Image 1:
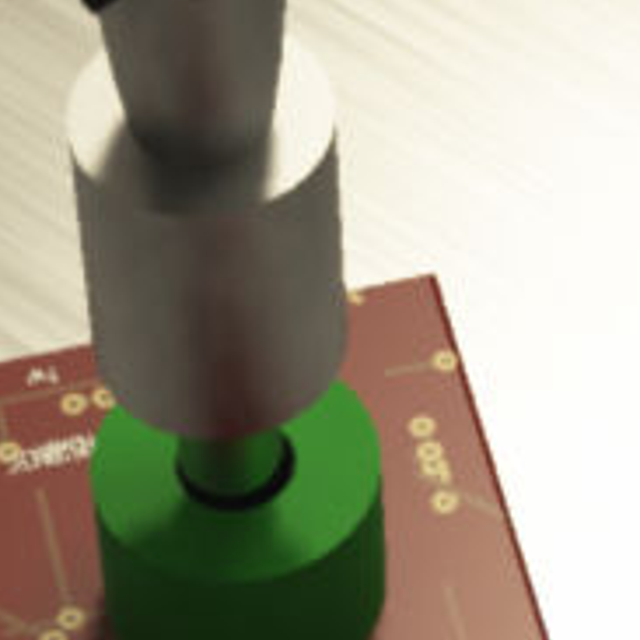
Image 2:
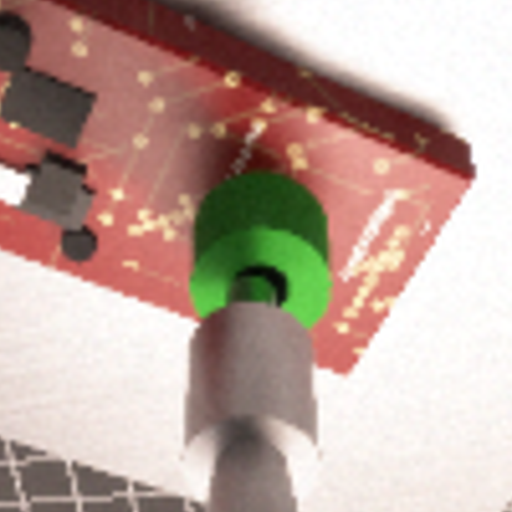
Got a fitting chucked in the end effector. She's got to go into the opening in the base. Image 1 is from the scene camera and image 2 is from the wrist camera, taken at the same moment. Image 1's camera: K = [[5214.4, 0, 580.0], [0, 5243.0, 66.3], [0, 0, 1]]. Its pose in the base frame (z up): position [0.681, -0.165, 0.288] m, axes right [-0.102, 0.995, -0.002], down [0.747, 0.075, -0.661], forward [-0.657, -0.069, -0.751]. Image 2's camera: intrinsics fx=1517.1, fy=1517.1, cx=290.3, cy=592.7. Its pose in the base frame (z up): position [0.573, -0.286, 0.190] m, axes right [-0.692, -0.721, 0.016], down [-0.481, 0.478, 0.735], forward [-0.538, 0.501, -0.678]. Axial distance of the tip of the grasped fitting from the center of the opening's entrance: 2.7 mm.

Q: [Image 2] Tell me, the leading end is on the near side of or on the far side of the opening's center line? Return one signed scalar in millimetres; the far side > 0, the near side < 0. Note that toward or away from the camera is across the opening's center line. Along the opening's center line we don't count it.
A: -1.2
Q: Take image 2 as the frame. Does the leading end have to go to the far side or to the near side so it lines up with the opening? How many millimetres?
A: far side, 1.2 mm
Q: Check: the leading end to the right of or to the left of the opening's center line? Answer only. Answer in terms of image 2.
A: left
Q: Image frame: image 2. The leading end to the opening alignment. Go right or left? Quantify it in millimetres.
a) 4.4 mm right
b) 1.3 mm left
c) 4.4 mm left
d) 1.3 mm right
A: d
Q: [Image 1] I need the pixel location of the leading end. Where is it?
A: (230, 459)
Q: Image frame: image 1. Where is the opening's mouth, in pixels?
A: (235, 462)
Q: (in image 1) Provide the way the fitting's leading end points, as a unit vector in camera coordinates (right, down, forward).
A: [0.00, 0.66, 0.75]
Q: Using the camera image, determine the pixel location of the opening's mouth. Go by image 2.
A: (260, 288)
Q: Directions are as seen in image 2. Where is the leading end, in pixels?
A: (250, 294)
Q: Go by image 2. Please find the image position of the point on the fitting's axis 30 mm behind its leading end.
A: (251, 457)
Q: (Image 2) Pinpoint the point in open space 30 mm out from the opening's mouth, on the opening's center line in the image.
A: (261, 448)
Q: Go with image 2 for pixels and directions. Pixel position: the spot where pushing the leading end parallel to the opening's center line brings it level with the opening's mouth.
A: (250, 281)
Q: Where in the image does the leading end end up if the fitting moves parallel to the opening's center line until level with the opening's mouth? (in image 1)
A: (232, 486)
